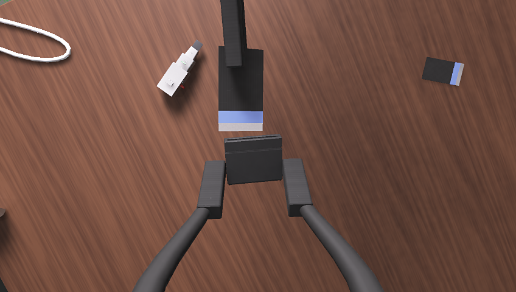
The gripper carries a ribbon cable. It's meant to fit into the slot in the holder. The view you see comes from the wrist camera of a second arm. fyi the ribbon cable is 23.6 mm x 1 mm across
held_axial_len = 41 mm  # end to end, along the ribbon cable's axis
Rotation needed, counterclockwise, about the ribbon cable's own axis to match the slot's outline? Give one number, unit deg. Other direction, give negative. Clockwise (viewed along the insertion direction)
-16
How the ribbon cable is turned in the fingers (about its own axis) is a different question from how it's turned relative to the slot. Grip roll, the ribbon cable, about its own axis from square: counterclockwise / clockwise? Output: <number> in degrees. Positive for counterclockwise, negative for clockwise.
29
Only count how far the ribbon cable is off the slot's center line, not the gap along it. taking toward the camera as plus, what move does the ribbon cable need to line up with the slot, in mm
+5.6 mm
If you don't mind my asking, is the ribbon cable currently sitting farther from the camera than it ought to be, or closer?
farther
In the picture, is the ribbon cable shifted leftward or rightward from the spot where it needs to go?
It's shifted leftward.
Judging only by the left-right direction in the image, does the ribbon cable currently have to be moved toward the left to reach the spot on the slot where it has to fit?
No
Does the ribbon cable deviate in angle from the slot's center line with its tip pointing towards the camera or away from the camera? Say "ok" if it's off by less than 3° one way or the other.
towards
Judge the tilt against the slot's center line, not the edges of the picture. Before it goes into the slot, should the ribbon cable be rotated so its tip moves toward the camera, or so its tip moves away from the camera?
It should be rotated so its tip moves away from the camera.
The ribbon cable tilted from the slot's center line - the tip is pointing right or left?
left
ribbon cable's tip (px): [240, 130]
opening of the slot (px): [252, 137]
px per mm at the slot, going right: 2.0
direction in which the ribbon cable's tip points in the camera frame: [-0.01, 1.00, 0.10]
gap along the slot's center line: 2.0 mm
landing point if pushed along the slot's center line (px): [241, 134]
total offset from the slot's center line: 8.0 mm
